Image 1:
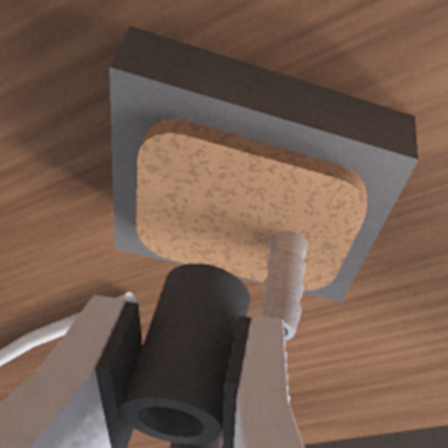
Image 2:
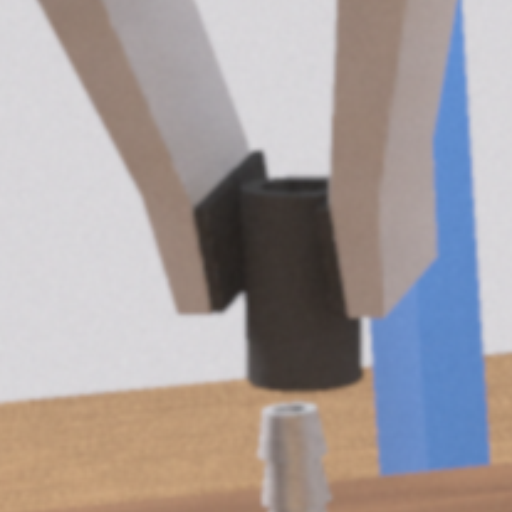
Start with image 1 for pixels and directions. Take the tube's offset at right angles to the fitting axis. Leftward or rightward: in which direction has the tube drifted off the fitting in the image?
Leftward
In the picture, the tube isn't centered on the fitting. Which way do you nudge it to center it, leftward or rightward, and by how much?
Rightward, 15 mm
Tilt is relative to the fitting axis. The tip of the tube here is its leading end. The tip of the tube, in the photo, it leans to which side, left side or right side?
right
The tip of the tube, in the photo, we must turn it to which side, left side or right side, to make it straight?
left
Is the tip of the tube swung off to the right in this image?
Yes.
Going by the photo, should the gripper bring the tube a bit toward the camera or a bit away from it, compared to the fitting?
A bit away from the camera, 22 mm.
